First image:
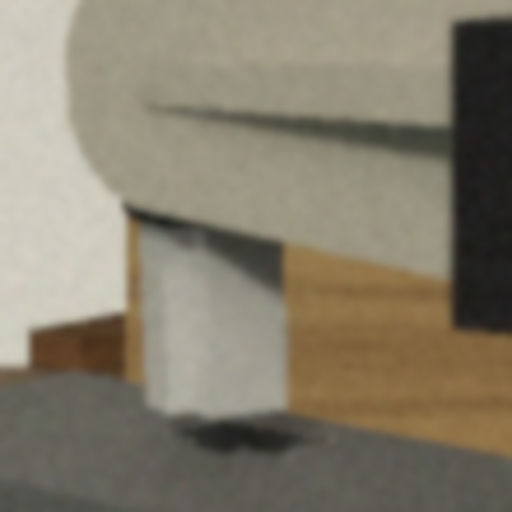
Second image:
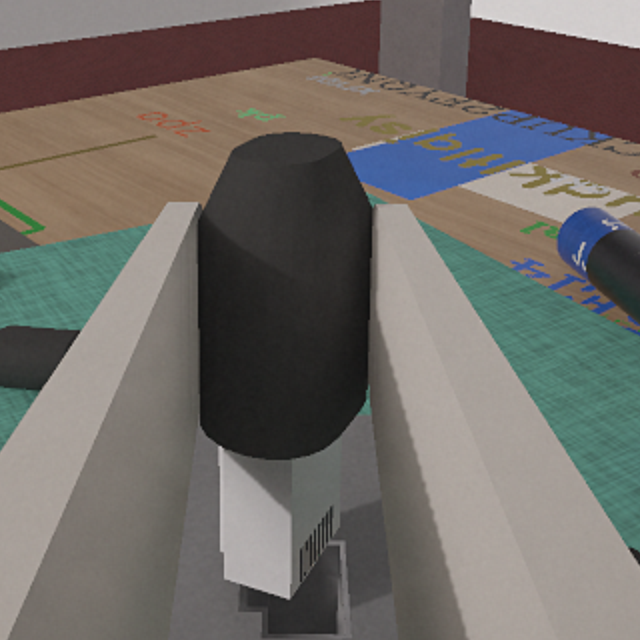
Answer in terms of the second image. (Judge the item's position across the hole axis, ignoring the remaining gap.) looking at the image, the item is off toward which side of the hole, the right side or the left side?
the left side
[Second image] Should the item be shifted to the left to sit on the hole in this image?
No
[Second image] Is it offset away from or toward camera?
Away
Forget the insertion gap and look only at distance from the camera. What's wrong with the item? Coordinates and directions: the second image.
Too far from the camera.
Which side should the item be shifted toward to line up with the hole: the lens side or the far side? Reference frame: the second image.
the lens side
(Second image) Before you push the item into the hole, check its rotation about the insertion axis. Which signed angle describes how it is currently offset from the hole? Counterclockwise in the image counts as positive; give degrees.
-24.7°
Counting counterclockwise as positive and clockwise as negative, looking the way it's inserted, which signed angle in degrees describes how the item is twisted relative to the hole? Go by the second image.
-24.7°
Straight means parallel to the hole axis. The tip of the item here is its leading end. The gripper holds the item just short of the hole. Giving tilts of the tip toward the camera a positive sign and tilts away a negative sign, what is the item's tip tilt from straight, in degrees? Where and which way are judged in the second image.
+2.8°
